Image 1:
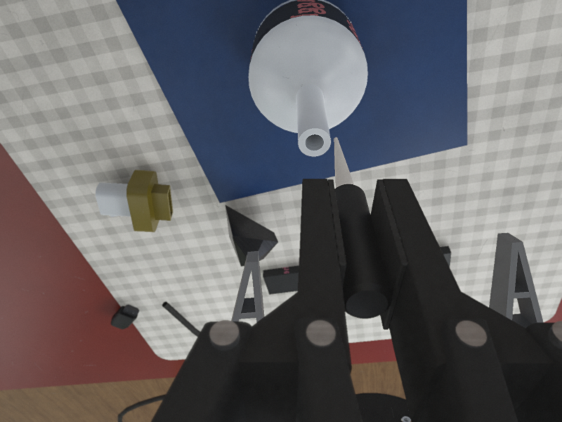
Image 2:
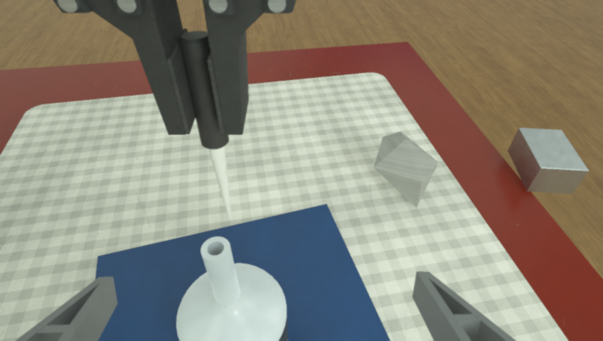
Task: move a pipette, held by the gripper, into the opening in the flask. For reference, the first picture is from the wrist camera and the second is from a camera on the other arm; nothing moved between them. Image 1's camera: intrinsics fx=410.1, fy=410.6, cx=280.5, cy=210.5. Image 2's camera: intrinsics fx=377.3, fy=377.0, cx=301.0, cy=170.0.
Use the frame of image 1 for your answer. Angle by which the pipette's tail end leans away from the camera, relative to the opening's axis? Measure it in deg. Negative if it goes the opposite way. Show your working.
Tip at (335, 138)
50 mm back along its center line: (350, 218)
If it were straight, that would be at (353, 233)
The difference has a component of 14.9 px closer to the camera
At about 2.69 px/mm, that's 14.9 / 2.69 = 5.5 mm
Its tail end leans asin(5.5 / 50) = 6° that way, so its tip points farther from the camera
So: -6

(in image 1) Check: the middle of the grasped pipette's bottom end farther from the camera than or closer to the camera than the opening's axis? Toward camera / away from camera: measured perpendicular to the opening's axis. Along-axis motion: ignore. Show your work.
Image 1: tip at (335, 138), opening at (314, 142)
Image 2: tip at (230, 218), opening at (215, 248)
Let g be the gap along the axis, d the offset away from image 1's camera, and s the offset to the right in image 1
s ≈ 8.2 mm
In image 1 it looks -0.4 mm out along the axis: 0.52 g + 0.85 d - 0.04 s = -0.4
In image 2 it looks 10.5 mm out along the axis: 0.6 g - 0.79 d - 0.14 s = 10.5
Solving: g = 10.7 mm, d = -6.6 mm
So: closer

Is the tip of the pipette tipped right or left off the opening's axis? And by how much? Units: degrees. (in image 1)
0°
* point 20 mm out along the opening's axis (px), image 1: (317, 171)
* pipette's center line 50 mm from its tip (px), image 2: (211, 120)
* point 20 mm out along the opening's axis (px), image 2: (208, 220)
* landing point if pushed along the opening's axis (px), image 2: (233, 233)
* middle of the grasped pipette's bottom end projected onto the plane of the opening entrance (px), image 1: (333, 124)
